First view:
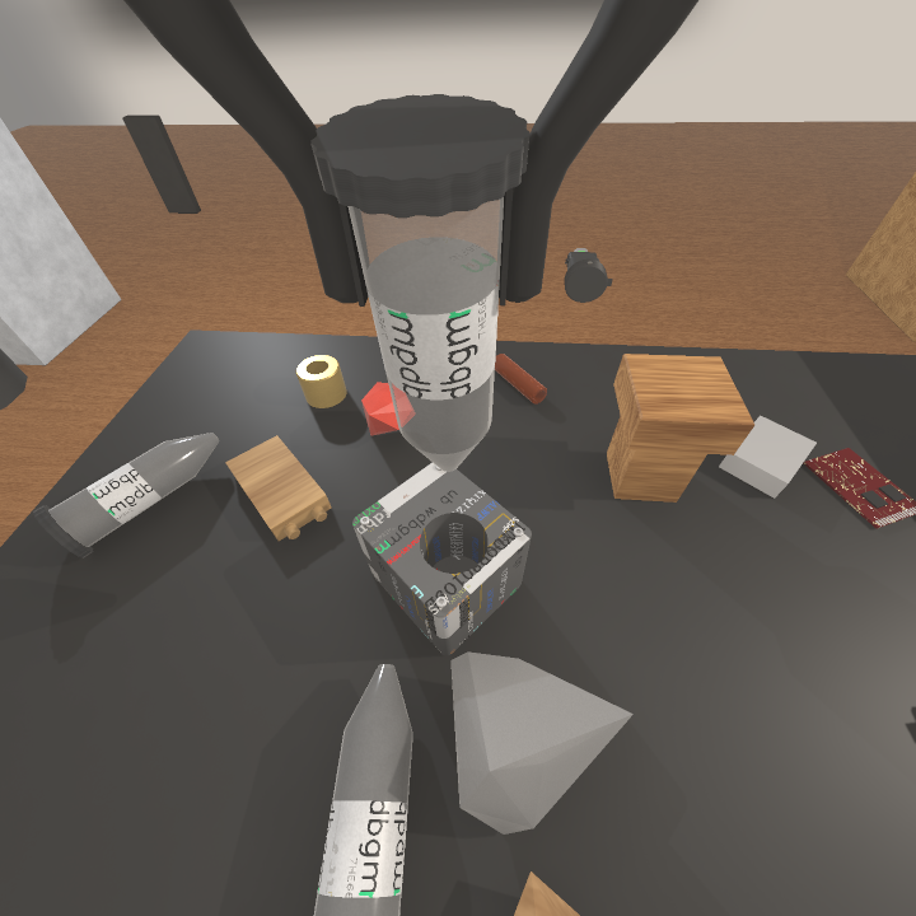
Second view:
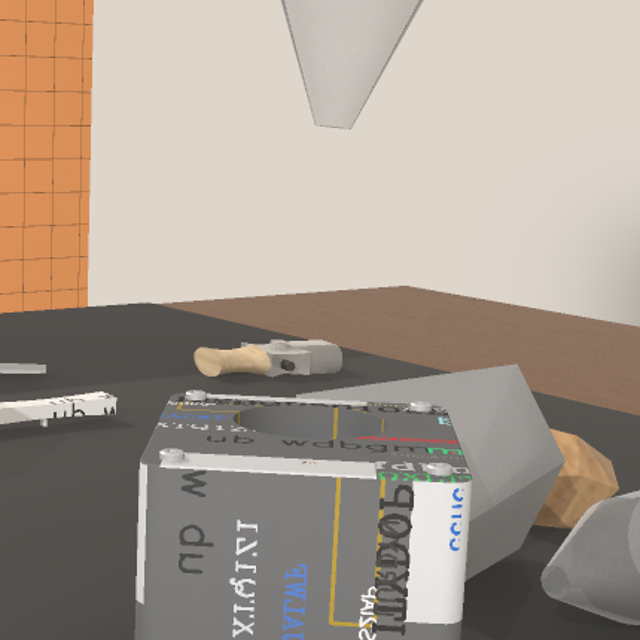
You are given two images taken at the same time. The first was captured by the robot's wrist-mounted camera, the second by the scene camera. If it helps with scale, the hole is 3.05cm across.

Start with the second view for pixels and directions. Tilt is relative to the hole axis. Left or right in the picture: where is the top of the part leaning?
Right
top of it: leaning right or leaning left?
right
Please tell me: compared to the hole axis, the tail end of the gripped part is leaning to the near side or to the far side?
Far side
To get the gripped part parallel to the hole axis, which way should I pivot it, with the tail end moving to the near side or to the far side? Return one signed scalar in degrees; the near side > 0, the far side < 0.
4
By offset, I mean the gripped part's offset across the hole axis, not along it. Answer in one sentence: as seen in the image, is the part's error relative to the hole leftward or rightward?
Its error is rightward.
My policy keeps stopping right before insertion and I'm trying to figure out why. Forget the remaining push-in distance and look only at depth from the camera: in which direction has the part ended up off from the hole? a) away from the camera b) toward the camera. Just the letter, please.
a
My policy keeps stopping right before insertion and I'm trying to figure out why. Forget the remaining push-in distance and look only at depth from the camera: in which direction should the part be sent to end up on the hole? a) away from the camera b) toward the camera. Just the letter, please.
b
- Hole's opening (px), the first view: [453, 541]
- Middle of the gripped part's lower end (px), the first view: [448, 463]
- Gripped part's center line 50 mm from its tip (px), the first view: [438, 348]
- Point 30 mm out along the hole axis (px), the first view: [451, 503]
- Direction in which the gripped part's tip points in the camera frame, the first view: [0.03, 0.57, 0.82]
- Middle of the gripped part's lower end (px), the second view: [333, 127]
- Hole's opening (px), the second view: [310, 421]
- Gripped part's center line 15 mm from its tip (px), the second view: [343, 46]
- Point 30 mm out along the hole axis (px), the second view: [318, 268]
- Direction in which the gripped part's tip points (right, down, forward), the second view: [-0.11, 0.98, 0.14]
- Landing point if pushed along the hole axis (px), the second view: [317, 420]
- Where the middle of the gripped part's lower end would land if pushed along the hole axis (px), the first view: [453, 545]
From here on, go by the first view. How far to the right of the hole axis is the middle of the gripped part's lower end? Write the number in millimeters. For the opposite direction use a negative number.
-0.1
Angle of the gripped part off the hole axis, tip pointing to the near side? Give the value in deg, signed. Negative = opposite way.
-6
